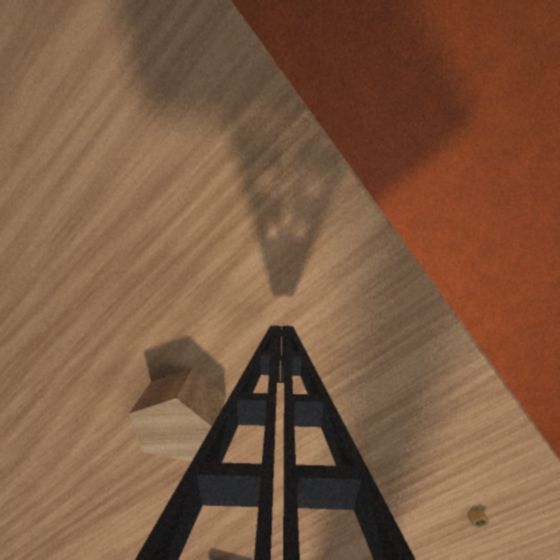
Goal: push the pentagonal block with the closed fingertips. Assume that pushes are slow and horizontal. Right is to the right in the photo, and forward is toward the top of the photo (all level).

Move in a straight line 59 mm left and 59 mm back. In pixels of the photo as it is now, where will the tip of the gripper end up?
(190, 411)

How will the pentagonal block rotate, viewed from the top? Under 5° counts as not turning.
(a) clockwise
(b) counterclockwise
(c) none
c

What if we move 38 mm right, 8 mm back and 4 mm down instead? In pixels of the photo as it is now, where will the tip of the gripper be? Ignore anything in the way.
(346, 342)

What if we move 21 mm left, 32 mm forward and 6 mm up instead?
(238, 284)

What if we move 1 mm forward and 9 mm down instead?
(281, 323)

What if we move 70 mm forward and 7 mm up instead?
(281, 206)
